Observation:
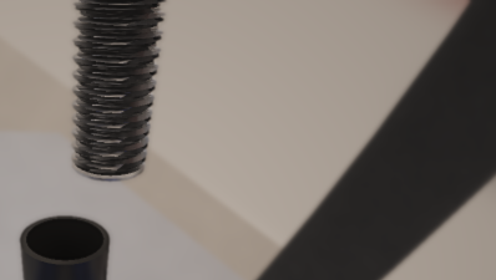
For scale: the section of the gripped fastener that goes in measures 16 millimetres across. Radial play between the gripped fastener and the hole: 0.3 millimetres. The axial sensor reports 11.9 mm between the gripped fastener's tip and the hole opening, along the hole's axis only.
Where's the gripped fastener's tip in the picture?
(108, 166)

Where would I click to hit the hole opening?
(64, 237)

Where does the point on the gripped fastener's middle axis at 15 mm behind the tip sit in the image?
(113, 88)

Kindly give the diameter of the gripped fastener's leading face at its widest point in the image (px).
69

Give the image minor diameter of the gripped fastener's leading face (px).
28

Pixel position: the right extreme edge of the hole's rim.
(103, 239)

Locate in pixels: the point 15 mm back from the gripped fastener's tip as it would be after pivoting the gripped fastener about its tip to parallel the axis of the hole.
(113, 88)

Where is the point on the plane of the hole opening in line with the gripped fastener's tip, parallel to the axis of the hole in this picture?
(104, 217)

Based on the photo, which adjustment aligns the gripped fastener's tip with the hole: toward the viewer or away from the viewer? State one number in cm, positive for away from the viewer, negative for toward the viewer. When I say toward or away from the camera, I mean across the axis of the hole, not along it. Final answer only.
-0.9

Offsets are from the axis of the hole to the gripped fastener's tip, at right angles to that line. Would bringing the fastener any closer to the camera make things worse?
No

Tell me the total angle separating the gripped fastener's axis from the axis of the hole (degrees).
0.0
